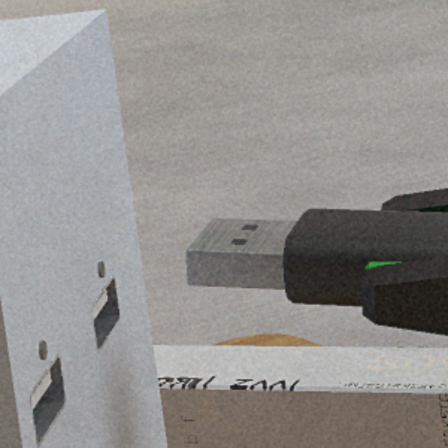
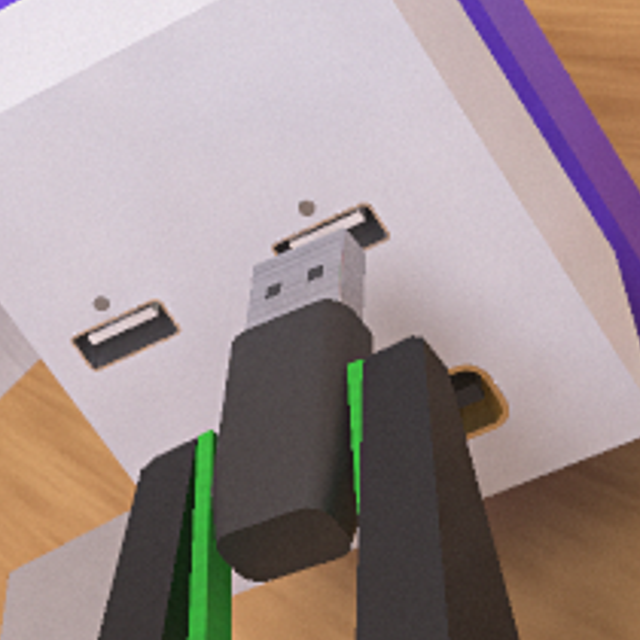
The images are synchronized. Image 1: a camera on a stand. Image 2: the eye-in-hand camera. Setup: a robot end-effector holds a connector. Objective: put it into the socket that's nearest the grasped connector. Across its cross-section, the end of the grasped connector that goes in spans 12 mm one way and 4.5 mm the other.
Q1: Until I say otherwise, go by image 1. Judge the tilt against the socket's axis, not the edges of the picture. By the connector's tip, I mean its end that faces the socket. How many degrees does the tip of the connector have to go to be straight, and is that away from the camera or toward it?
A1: 4°, toward the camera

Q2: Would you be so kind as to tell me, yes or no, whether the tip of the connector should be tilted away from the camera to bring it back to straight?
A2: No

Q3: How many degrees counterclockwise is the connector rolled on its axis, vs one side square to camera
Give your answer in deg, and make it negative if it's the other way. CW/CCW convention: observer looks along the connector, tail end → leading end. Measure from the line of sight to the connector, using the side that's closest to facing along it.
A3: 20

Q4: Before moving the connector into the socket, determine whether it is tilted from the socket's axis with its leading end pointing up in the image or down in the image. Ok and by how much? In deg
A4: Up, 7 deg

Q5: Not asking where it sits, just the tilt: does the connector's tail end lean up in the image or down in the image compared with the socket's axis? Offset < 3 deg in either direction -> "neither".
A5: Down

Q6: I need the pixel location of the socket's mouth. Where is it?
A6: (106, 313)

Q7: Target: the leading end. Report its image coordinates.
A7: (199, 251)

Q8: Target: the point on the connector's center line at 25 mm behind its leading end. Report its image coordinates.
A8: (406, 259)

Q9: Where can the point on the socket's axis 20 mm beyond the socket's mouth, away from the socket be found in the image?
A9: (269, 300)

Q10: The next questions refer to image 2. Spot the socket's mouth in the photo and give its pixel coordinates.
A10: (330, 241)

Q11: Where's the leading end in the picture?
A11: (309, 259)

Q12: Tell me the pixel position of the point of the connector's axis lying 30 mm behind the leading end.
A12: (289, 484)

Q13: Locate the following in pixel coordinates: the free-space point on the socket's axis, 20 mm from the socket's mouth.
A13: (329, 351)

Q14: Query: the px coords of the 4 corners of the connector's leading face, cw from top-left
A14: (252, 264), (344, 225), (367, 253), (275, 291)

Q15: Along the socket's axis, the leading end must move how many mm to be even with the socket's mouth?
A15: 12.2 mm

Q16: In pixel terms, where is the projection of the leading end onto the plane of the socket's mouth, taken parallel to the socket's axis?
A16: (311, 196)

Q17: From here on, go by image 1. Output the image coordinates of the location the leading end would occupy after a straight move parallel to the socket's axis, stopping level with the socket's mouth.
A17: (100, 259)

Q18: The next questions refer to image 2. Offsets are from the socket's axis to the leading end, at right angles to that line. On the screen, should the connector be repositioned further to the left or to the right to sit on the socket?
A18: It should be repositioned further to the right.
